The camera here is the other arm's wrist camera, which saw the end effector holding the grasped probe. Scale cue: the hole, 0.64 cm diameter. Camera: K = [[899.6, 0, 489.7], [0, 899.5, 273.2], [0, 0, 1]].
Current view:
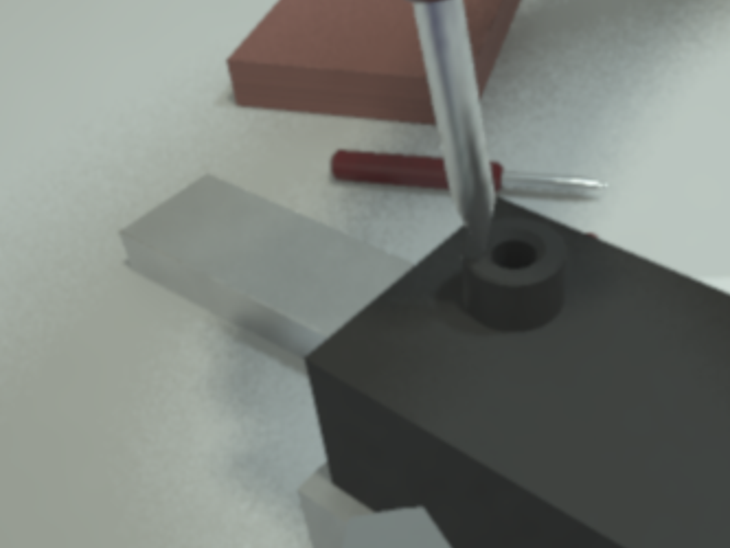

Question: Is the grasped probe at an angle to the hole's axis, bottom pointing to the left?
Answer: no
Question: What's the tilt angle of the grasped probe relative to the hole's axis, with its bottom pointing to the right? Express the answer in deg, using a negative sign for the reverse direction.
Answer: +7
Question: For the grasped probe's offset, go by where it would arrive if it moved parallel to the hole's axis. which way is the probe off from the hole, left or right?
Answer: left
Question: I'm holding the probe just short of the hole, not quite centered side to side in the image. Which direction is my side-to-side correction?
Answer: Rightward.
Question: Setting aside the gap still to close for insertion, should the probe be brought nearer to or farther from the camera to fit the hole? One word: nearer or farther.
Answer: farther
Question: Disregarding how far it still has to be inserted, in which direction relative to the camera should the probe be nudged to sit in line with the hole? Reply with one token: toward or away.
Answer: away
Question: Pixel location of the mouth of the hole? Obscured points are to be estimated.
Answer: (514, 248)
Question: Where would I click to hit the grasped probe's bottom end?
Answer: (482, 250)
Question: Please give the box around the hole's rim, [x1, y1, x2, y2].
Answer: [490, 233, 537, 263]
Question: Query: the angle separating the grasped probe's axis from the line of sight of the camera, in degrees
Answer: 53°
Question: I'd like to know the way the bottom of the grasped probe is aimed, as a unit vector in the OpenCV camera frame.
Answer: [0.14, 0.77, 0.63]
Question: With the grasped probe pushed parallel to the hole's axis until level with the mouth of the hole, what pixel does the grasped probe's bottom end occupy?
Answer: (483, 261)
